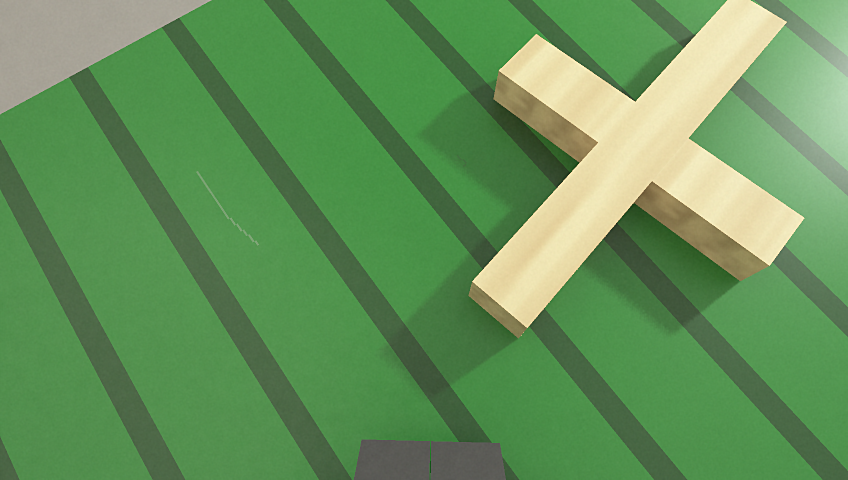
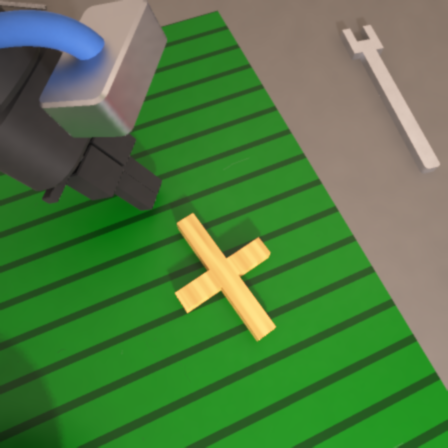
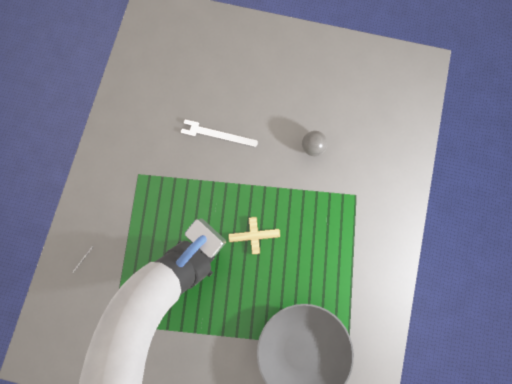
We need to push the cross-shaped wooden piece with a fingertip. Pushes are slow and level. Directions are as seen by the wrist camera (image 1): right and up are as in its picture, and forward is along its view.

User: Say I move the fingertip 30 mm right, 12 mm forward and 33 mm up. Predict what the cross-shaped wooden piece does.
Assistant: It slides along with almost no turn.

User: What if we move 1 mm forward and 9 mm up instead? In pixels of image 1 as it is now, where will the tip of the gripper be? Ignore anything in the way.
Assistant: (430, 416)
